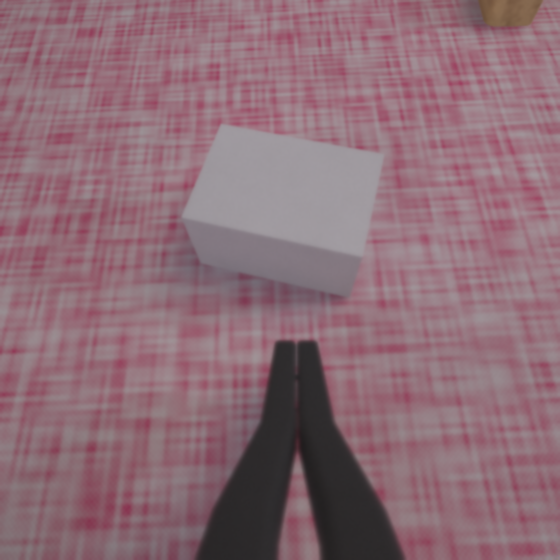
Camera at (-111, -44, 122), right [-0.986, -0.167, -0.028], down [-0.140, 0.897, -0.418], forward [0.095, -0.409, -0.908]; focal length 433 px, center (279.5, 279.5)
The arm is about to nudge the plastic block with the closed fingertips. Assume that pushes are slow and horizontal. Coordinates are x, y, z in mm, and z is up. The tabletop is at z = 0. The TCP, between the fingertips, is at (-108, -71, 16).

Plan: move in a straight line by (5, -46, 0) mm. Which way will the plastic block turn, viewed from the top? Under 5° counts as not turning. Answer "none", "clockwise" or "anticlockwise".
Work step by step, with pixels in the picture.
The push goes from (296, 357) to (303, 203).
In the picture, it goes mostly up.
The center of mass is at (286, 212). Projected to the push's height, it's at (286, 207).
The push's line passes right of the center of mass.
Pushing up, right of the center of mass, turns it counterclockwise.
Answer: anticlockwise

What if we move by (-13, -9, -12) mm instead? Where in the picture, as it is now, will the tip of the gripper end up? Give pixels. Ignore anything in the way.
(345, 344)

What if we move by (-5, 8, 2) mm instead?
(311, 392)

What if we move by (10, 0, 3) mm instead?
(256, 347)
